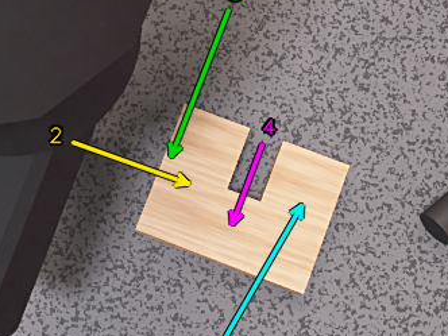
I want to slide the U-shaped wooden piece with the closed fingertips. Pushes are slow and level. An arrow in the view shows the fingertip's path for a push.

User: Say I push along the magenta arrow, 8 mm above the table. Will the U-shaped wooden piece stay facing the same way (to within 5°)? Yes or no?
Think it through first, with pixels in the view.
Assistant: The push goes from (262, 144) to (232, 223).
In the view, it goes mostly down.
The center of mass is at (240, 203).
The push's line passes through the center of mass.
Pushing down, through the center of mass, slides it with almost no turn.
Answer: Yes
